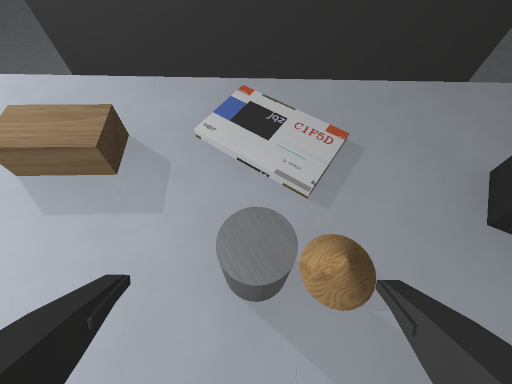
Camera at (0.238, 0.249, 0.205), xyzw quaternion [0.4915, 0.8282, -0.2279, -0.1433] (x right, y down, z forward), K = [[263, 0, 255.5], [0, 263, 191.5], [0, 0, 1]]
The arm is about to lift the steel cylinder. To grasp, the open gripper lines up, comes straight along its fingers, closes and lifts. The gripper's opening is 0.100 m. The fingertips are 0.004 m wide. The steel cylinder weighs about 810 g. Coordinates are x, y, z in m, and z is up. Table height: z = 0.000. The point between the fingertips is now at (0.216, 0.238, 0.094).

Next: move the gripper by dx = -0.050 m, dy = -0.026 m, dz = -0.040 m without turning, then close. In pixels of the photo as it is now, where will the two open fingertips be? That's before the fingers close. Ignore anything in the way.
(178, 204) and (331, 207)

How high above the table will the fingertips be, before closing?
0.054 m

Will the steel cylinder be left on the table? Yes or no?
Yes
